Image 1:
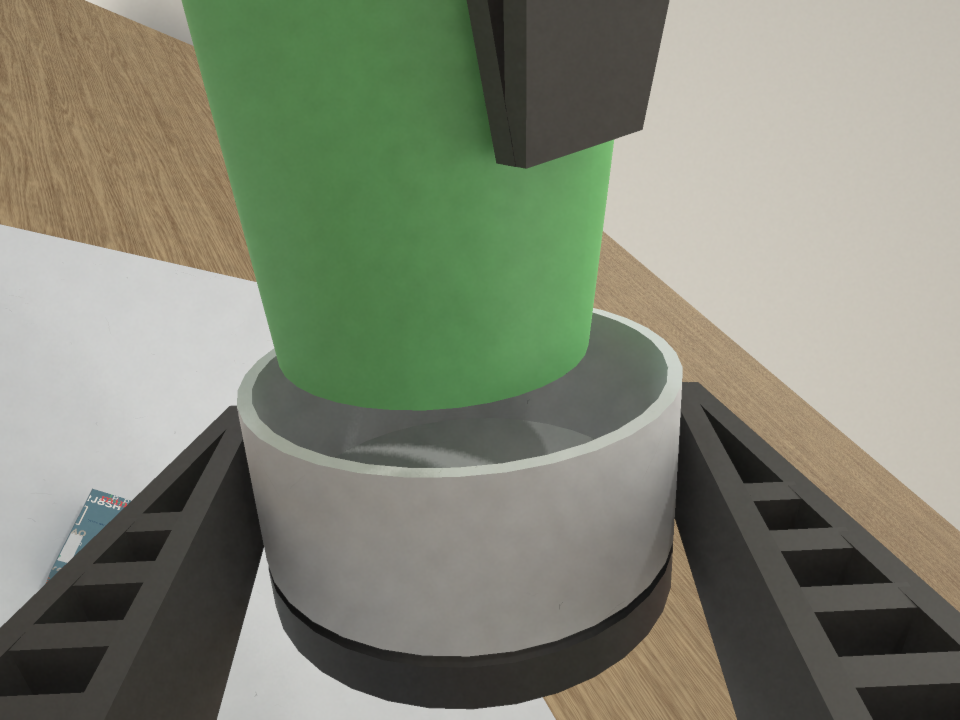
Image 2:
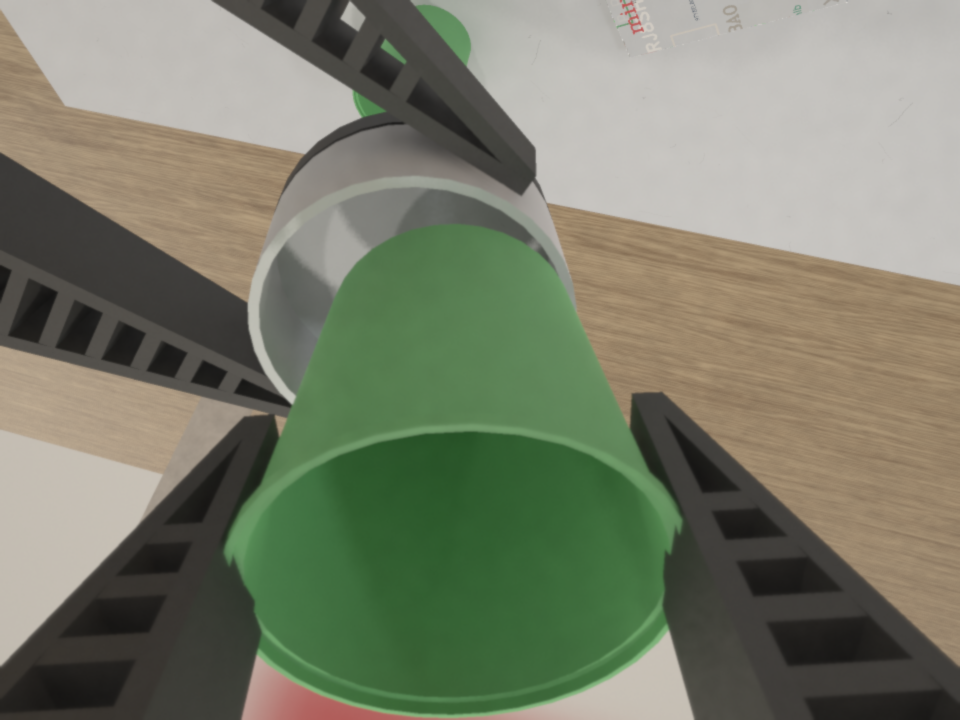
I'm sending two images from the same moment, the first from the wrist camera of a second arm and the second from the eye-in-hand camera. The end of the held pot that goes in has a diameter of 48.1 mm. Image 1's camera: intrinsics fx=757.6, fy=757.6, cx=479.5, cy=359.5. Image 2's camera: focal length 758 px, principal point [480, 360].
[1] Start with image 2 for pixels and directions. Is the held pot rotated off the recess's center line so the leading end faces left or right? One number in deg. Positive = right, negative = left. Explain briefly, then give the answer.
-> Leading end at [452, 333]
50 mm back along its center line: [458, 528]
If it were straight, that would be at [466, 528]
The difference has a component of 8.3 px left
At about 6.82 px/mm, that's 8.3 / 6.82 = 1.2 mm
Its tail end leans asin(1.2 / 50) = 1° that way, so its leading end points right
Answer: +1
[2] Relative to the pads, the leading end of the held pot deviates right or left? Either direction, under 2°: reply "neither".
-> neither
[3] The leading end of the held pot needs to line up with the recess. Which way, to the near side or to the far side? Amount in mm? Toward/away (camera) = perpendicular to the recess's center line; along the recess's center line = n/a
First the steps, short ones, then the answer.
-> Image 2: leading end at [452, 333], recess at [415, 329]
Image 1: leading end at [434, 339], recess at [459, 363]
Let g be the gap along the axis, d the offset away from image 2's camera, and s the offset to the right in image 2
s ≈ 7.4 mm
In image 2 it looks 0.7 mm out along the axis: 0.57 g + 0.82 d - 0.04 s = 0.7
In image 1 it looks 4.0 mm out along the axis: 0.92 g + 0.2 d + 0.33 s = 4.0
Solving: g = 1.7 mm, d = 0.0 mm
Answer: 0.0 mm
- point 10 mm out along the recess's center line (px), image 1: [455, 300]
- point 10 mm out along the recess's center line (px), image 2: [415, 359]
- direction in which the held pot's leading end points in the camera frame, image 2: [-0.05, -0.60, 0.80]
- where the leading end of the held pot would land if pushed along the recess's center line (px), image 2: [452, 328]
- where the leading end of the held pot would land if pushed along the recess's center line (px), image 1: [435, 349]
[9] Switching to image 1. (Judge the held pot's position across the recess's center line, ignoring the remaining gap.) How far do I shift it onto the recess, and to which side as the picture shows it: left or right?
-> 3.6 mm to the right
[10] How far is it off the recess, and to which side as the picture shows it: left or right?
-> 3.6 mm to the left
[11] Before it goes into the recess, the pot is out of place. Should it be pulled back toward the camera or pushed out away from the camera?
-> Pulled back
